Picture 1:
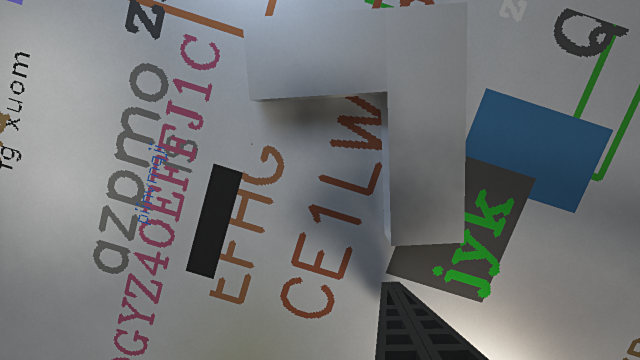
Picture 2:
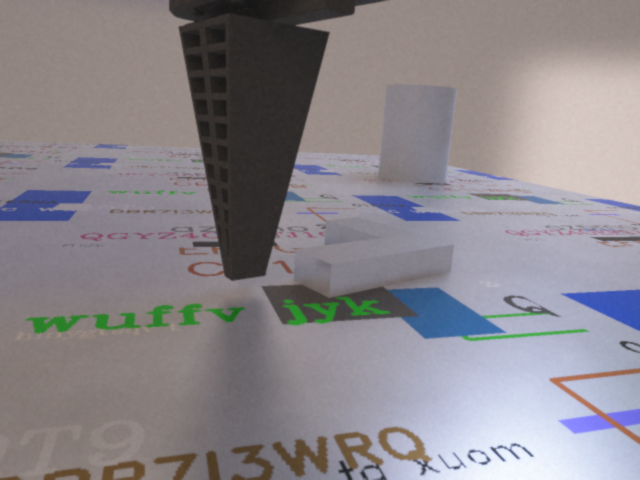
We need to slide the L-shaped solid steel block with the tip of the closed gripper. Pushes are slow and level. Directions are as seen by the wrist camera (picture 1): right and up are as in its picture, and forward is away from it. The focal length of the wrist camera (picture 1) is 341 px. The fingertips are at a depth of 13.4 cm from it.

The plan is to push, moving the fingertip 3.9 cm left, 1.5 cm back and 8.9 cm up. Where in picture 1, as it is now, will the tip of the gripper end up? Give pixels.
(286, 57)

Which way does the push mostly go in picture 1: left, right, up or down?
up

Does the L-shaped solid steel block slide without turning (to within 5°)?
No.
